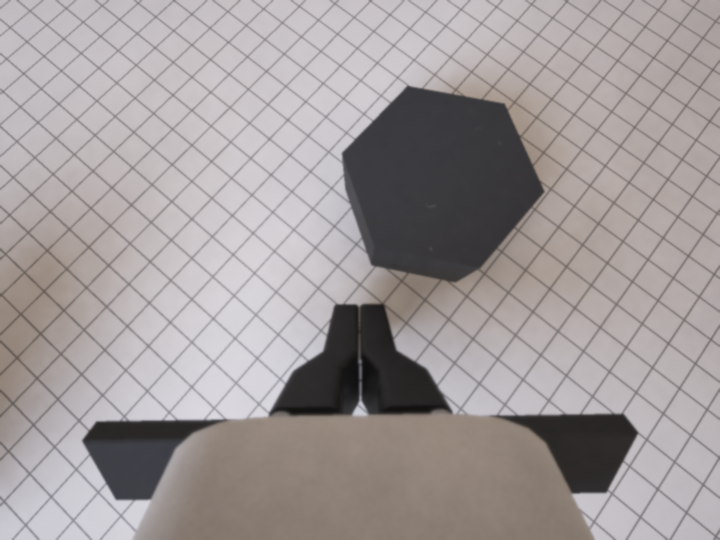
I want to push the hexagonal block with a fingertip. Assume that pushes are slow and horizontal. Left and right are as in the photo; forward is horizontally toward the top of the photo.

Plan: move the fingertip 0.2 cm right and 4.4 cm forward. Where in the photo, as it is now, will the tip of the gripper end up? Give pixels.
(364, 216)

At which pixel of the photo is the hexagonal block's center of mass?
(433, 190)

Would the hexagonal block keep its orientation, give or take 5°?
No
